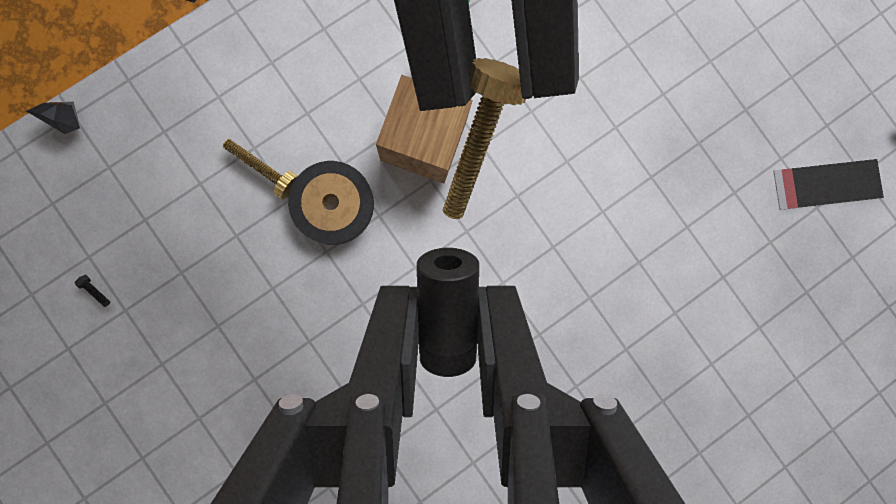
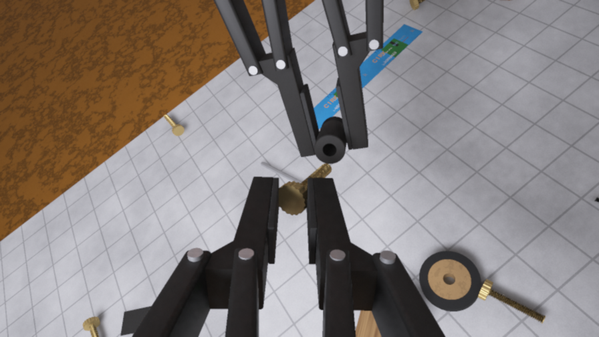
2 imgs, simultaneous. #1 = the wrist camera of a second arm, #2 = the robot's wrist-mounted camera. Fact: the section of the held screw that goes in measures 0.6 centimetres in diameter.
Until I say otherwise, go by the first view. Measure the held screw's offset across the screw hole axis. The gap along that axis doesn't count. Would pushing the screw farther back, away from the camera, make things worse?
Yes
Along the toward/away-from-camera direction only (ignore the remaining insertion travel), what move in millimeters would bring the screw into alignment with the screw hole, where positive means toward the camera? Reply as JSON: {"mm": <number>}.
{"mm": 5}
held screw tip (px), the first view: (452, 213)
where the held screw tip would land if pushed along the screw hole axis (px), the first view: (452, 252)
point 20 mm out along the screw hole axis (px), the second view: (325, 165)
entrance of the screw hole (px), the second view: (329, 149)
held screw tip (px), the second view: (326, 168)
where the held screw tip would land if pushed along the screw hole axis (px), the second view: (329, 159)
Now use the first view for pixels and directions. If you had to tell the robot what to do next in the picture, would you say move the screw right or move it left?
I'd say move it left.
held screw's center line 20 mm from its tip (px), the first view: (476, 146)
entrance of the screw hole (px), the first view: (447, 262)
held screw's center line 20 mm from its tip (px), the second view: (309, 183)
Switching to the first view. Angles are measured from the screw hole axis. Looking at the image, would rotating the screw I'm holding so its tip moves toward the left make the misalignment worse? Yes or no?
Yes
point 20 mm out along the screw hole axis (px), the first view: (447, 193)
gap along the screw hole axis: 12 mm
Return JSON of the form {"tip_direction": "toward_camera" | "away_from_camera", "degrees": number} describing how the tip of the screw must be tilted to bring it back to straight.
{"tip_direction": "toward_camera", "degrees": 6}
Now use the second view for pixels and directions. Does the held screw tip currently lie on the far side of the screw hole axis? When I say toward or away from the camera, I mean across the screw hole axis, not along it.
yes
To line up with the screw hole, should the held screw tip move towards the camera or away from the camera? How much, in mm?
5 mm towards
